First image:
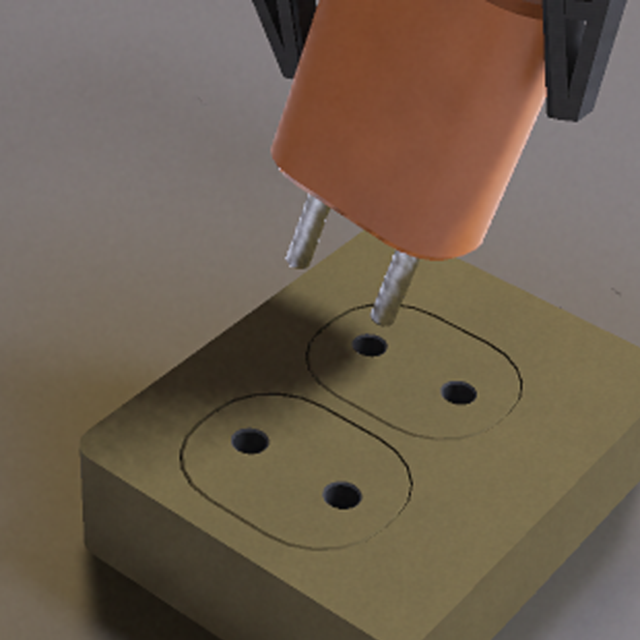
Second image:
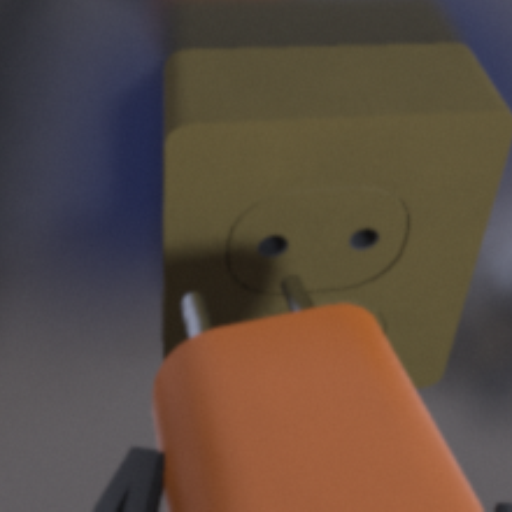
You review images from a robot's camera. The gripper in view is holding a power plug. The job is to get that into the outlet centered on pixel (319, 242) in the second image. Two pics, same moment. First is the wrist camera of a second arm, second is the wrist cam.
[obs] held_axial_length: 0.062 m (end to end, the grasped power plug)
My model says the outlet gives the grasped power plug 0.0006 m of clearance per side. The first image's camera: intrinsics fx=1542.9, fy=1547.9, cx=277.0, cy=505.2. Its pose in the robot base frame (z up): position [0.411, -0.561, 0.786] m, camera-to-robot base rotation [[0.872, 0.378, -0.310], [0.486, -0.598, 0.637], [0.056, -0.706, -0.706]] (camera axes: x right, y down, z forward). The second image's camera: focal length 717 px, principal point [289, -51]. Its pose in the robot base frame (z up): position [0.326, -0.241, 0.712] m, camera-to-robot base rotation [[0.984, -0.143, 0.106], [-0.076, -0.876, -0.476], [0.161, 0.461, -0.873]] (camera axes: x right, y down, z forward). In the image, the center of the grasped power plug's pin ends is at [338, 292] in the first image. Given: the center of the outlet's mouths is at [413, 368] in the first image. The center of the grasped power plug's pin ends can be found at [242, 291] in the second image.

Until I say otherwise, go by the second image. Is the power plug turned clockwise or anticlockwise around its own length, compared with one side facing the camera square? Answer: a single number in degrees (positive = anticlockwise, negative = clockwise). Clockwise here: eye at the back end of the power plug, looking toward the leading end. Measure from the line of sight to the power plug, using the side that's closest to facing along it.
-16.8
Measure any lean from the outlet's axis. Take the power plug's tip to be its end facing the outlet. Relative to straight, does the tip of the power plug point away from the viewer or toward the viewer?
away
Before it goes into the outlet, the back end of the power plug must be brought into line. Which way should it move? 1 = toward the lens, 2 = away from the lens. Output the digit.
2
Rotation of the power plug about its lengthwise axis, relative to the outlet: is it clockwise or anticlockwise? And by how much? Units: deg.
0.0°
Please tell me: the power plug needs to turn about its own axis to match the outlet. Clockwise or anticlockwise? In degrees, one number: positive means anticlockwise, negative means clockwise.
0.0
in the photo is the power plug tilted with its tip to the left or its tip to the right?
left
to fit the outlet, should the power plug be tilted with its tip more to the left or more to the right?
right
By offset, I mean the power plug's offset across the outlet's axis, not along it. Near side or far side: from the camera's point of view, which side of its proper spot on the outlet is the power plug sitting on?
Near side
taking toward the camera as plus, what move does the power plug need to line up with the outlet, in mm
-2.2 mm
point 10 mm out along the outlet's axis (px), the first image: [420, 323]
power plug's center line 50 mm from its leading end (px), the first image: [440, 25]
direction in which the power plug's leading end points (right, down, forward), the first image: [-0.29, 0.74, 0.61]
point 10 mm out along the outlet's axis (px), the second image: [329, 285]
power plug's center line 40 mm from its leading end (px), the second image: [312, 490]
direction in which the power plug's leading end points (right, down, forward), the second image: [-0.30, -0.25, 0.92]
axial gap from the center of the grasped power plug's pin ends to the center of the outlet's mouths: 8.7 mm
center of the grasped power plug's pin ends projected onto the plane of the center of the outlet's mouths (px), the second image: [238, 252]
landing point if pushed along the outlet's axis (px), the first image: [334, 331]
